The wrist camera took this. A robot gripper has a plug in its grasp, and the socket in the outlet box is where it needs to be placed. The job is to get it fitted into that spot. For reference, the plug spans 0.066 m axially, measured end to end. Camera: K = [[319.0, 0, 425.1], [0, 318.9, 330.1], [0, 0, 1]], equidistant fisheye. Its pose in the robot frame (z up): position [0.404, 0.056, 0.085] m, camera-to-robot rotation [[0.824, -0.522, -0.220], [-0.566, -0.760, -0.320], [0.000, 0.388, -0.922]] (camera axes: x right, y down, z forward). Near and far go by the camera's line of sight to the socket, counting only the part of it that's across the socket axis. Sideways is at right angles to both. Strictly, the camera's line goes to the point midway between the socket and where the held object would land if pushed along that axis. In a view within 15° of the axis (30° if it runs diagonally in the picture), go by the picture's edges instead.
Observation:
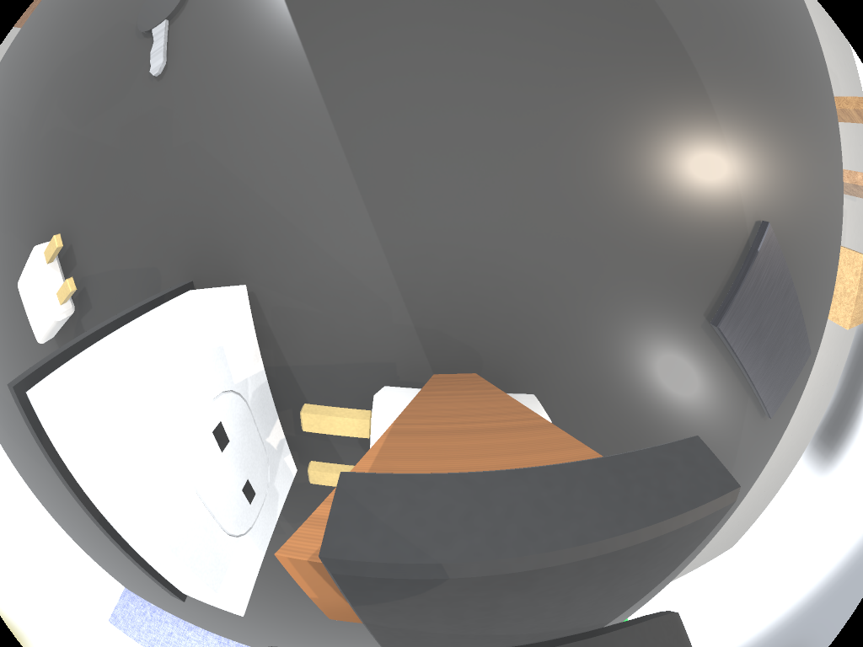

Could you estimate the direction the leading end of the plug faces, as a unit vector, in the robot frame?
[-0.74, 0.67, 0.07]

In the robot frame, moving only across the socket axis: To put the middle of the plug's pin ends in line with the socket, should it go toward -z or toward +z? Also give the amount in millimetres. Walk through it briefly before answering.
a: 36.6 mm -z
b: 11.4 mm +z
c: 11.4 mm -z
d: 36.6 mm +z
Move toward the bottom of the picture ≈ 8.2 mm, along [-0.37, -0.57, 0.73]
Move further from the camera ≈ -7.9 mm, along [-0.40, -0.61, -0.68]
z: 8.2 × 0.73 + -7.9 × -0.68 = 11.4 mm
=> b

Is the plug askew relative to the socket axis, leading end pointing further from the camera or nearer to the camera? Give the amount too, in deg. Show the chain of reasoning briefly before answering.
Leading end at [305, 446]
10 mm back along its center line: [340, 451]
If it were straight, that would be at [338, 449]
The difference has a component of 1.6 px further from the camera
At about 0.99 px/mm, that's 1.6 / 0.99 = 1.6 mm
Its rear end leans asin(1.6 / 10) = 9° that way, so its leading end points nearer to the camera
=> 9° nearer

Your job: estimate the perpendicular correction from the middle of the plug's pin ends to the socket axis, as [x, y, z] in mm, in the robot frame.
[0.1, 0.2, 11.4]

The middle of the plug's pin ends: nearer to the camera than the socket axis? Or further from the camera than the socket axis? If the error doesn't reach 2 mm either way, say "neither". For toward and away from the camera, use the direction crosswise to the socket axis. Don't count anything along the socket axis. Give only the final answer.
further

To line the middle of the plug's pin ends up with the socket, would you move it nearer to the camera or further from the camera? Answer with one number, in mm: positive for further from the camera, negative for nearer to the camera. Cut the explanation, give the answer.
-7.9

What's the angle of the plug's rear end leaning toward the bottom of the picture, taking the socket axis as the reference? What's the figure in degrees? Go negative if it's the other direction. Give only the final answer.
3
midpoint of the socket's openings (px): [235, 466]
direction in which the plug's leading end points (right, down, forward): [-0.99, -0.09, -0.12]
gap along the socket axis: 18.3 mm
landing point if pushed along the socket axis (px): [251, 441]
